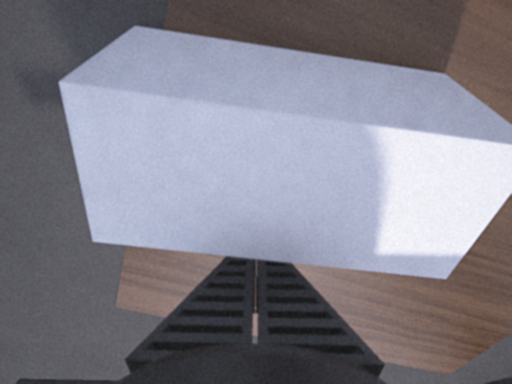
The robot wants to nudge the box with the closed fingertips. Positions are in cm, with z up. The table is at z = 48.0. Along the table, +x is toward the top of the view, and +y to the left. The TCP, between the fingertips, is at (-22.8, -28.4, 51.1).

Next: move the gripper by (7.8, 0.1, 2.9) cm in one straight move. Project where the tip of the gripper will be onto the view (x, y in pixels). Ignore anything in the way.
(249, 95)

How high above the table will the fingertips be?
6.1 cm

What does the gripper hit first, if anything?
The box

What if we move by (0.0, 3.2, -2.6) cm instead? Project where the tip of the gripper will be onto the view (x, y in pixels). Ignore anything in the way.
(190, 210)

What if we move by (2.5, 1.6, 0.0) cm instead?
(213, 205)
